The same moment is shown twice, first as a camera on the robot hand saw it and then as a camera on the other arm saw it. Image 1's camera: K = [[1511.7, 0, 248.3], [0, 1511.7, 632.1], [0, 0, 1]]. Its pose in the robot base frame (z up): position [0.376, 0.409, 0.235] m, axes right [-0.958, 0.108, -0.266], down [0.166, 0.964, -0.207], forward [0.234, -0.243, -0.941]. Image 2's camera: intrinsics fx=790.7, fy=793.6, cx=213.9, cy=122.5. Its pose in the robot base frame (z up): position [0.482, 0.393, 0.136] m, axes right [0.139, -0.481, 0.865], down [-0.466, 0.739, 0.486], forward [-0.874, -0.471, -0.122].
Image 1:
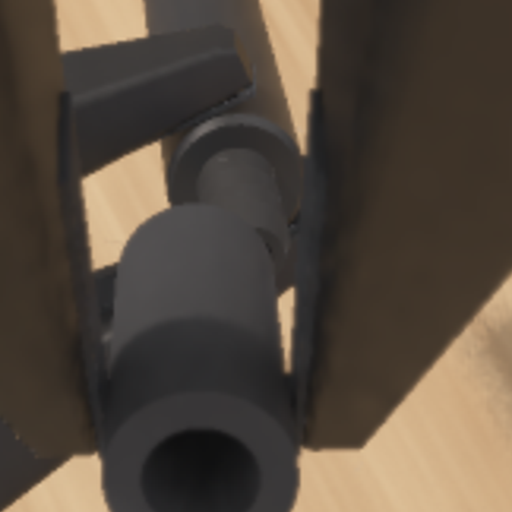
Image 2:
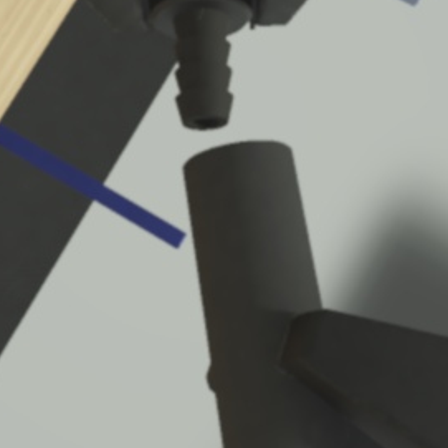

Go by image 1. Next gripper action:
Tilt the held tube's tail end 2.4 deg right and 5.9 deg farther from the camera, pivoting on its leading end. Move the held tube 4.7 mm right and 2.1 mm farther from the camera. Then push it straight on.
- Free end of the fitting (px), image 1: (251, 258)
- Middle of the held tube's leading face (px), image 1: (195, 278)
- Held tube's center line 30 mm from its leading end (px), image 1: (200, 471)
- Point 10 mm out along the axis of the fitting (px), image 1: (263, 320)
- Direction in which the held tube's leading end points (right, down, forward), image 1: [-0.04, -0.59, 0.80]
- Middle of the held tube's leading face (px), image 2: (236, 158)
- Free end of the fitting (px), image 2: (205, 123)
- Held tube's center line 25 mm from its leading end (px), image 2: (276, 393)
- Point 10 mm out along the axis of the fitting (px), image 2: (208, 206)
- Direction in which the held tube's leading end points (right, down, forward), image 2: [-0.15, -0.93, 0.33]
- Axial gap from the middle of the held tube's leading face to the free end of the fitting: 5.5 mm
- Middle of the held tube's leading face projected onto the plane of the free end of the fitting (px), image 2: (234, 111)
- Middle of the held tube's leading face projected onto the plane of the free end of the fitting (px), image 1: (190, 245)
